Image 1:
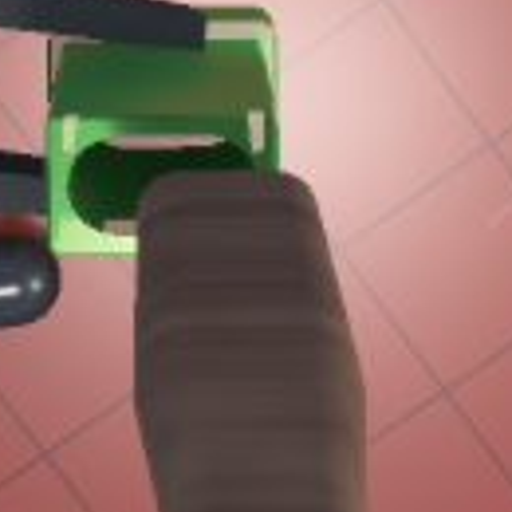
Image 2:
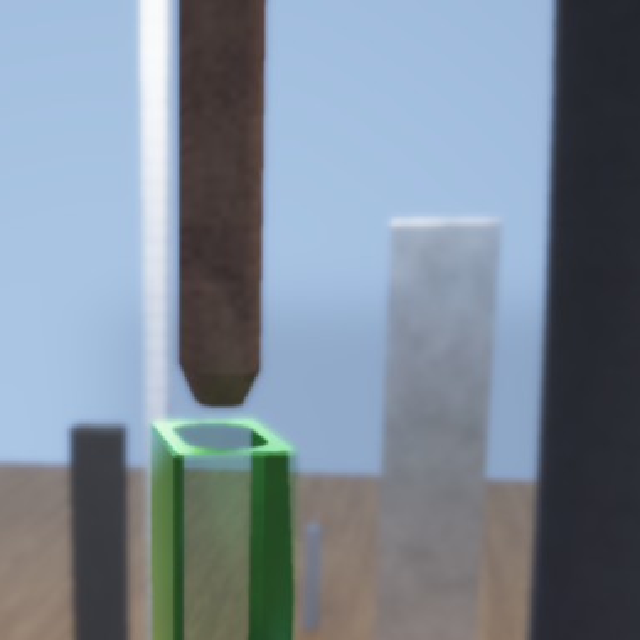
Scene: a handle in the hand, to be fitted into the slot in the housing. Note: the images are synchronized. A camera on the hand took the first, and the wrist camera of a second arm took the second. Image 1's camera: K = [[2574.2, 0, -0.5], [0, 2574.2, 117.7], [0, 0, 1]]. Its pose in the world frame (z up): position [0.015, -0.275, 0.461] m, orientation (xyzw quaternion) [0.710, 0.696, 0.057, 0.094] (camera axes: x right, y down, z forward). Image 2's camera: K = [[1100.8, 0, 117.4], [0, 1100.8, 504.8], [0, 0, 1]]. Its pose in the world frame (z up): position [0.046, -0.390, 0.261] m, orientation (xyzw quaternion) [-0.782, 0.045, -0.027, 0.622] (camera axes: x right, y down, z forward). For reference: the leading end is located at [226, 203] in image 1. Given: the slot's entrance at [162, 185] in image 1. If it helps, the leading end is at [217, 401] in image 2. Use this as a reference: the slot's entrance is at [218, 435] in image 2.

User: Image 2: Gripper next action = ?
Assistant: Shift the handle 5.6 mm nearer to the camera. Then slide it straight in.
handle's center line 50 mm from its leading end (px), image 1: [247, 383]
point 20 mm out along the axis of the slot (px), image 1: [161, 245]
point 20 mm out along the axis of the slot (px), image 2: [220, 246]
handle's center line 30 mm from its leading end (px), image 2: [219, 122]
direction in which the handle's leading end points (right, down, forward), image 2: [0.01, 0.97, 0.23]
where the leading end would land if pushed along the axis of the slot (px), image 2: [217, 426]
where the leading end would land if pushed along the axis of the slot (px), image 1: [225, 195]
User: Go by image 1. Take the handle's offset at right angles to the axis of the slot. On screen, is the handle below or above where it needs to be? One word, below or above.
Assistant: below
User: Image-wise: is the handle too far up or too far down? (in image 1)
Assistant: Too far down
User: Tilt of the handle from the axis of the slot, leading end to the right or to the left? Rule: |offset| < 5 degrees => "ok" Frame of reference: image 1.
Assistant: ok
